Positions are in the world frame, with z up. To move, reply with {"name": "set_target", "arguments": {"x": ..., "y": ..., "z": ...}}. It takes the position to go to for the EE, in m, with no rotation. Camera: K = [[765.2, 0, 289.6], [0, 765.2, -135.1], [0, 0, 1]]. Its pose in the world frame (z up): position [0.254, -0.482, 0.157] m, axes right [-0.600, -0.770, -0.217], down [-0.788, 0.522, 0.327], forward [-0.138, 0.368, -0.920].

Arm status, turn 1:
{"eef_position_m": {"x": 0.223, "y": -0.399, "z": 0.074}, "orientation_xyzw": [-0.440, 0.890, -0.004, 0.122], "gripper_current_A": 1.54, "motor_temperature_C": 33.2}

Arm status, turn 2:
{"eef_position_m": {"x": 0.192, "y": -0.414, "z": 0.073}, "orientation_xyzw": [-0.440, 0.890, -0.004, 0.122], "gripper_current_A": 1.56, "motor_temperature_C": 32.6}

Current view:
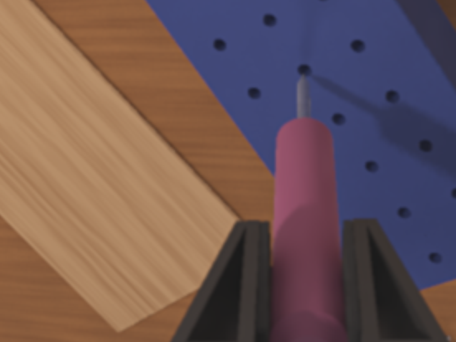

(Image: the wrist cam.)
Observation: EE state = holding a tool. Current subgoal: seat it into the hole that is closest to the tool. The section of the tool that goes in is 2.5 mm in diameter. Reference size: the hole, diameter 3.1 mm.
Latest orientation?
[-0.440, 0.890, -0.004, 0.122]

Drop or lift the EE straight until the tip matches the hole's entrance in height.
{"name": "set_target", "arguments": {"x": 0.192, "y": -0.414, "z": 0.072}}
